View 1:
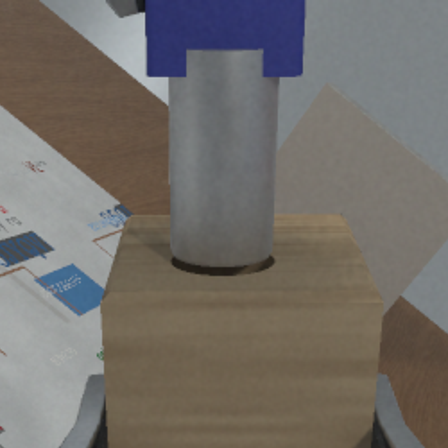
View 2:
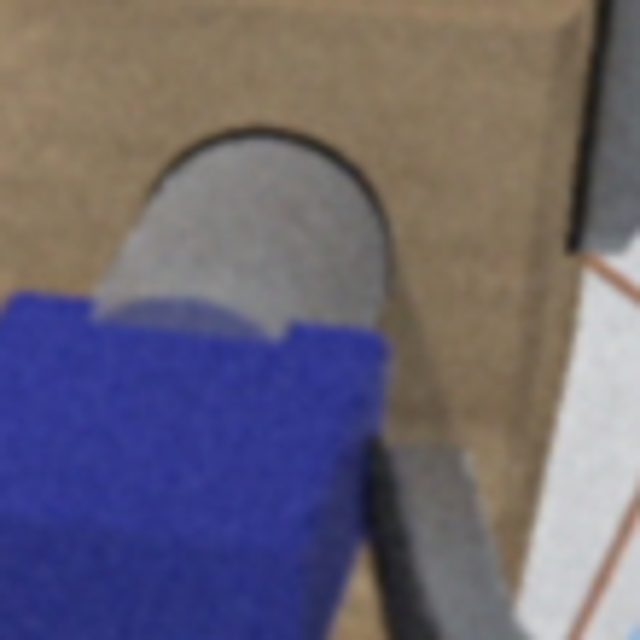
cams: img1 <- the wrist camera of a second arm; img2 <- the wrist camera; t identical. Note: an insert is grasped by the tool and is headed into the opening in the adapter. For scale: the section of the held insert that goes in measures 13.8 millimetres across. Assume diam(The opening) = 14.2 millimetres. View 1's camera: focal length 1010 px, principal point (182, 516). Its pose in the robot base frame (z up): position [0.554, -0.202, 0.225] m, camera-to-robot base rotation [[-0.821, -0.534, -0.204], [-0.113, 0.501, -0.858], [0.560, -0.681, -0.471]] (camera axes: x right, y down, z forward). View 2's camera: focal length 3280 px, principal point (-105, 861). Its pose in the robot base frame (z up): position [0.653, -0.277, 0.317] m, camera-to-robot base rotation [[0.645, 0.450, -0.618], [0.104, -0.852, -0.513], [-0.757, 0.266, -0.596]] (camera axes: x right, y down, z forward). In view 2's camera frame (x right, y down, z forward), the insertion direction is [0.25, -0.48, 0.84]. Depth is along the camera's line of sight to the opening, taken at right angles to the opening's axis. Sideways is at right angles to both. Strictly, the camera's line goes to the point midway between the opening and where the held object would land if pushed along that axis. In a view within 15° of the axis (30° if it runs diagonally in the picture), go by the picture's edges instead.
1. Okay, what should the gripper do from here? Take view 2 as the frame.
It's lined up and straight, so guide it straight in.
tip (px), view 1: (221, 253)
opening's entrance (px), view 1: (222, 260)
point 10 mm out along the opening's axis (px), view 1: (223, 184)
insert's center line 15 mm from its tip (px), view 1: (223, 136)
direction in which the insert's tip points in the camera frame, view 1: [0.01, 0.86, 0.50]
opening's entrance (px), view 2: (262, 254)
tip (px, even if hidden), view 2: (262, 260)
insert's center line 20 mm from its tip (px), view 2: (196, 392)
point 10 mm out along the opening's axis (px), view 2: (232, 315)
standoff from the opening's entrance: 0.10 cm
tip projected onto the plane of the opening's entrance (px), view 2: (265, 254)
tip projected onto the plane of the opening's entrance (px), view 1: (221, 260)
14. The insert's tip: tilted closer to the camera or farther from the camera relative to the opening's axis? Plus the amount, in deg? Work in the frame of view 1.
0°
